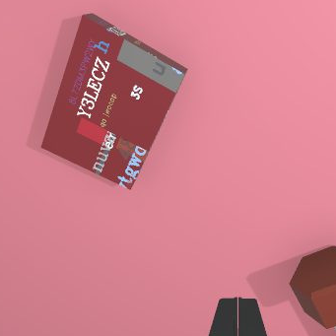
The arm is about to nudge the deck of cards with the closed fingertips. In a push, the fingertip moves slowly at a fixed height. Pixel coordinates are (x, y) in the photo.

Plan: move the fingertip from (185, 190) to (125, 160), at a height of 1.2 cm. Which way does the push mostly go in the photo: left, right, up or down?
left

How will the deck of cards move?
It slides, and turns clockwise by about 15° (seen from above).
